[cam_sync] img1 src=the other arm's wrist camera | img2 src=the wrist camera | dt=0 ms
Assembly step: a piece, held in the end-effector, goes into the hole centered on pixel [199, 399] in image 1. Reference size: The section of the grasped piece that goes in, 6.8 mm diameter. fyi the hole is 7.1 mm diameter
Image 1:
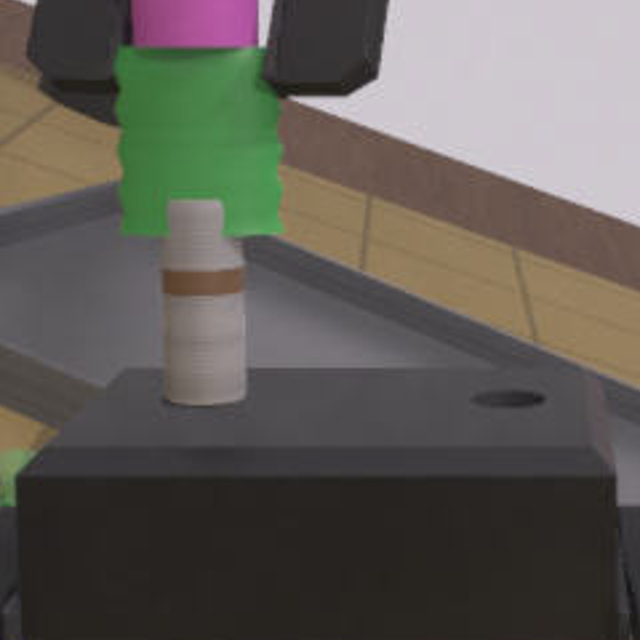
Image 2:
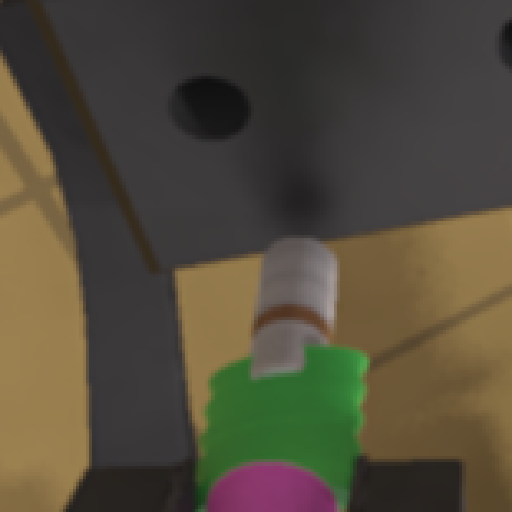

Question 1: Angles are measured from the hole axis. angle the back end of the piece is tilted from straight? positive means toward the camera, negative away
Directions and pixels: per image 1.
-1.9°

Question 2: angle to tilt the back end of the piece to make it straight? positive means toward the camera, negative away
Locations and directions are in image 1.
+1.9°

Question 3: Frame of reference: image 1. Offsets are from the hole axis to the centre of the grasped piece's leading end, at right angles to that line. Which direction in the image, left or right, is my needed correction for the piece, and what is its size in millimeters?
Left, 0.6 mm

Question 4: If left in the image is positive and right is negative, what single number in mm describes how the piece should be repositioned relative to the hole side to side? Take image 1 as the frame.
+0.6 mm

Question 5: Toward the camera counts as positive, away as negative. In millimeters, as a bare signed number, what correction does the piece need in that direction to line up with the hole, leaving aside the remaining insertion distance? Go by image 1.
-16.3
